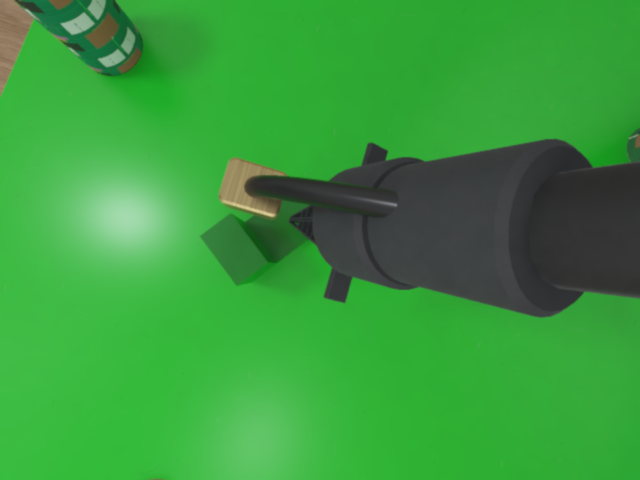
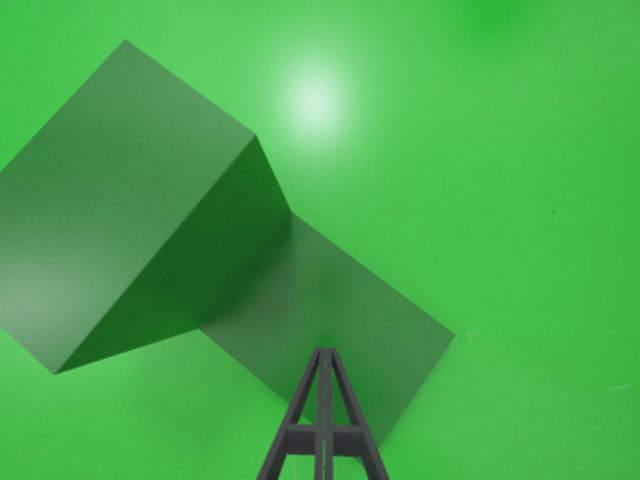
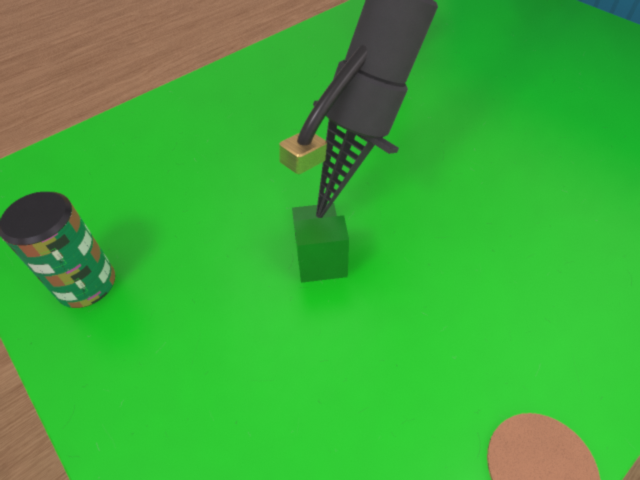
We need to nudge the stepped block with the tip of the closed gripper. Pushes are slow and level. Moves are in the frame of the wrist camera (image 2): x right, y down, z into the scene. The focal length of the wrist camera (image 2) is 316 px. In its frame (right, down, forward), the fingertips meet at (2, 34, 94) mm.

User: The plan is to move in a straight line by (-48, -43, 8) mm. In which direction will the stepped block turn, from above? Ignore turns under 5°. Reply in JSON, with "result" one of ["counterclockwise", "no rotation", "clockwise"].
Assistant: {"result": "no rotation"}
